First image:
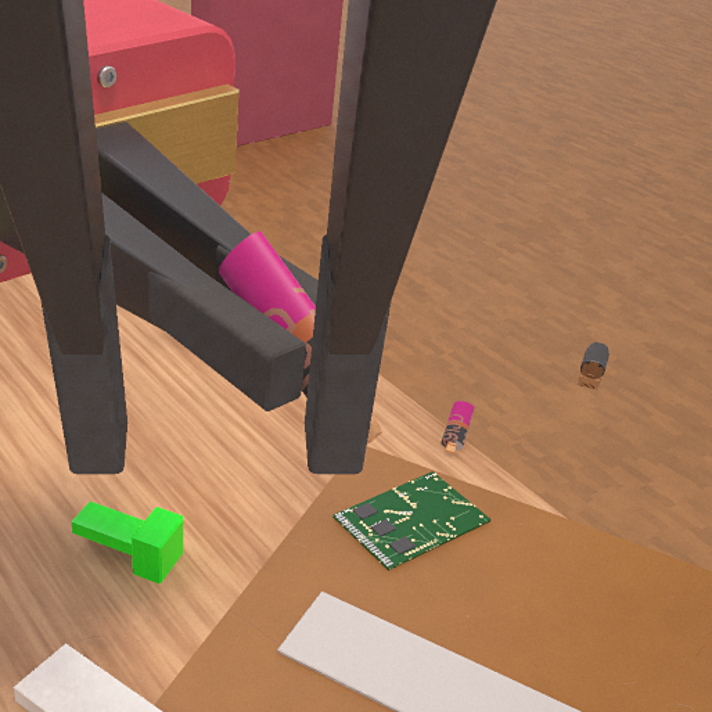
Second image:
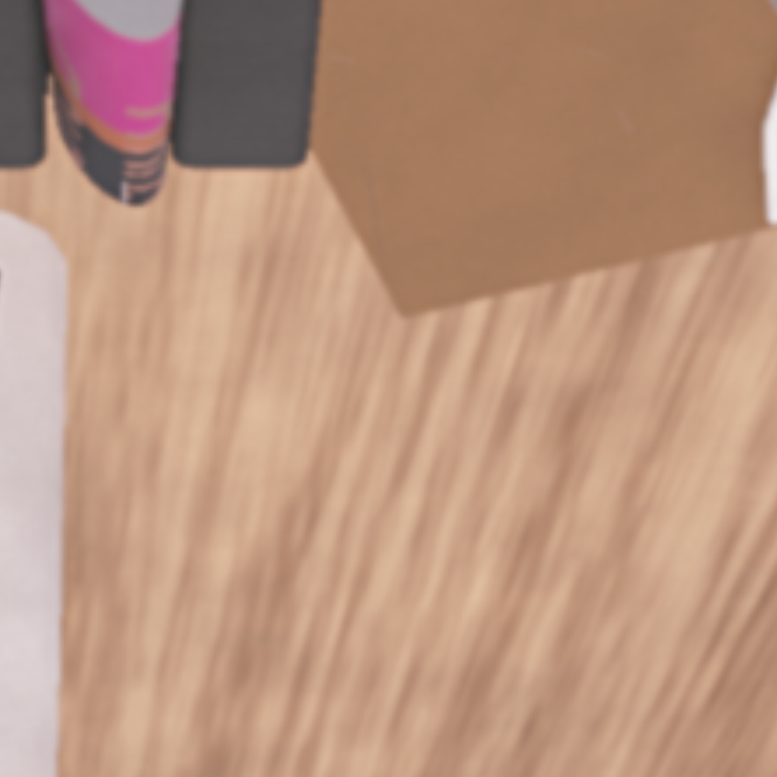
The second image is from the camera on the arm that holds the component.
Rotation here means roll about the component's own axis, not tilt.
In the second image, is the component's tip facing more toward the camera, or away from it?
Away
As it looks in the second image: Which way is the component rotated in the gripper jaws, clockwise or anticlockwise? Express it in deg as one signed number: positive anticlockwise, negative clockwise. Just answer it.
28
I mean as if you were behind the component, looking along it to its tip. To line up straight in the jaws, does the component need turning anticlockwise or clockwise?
Clockwise
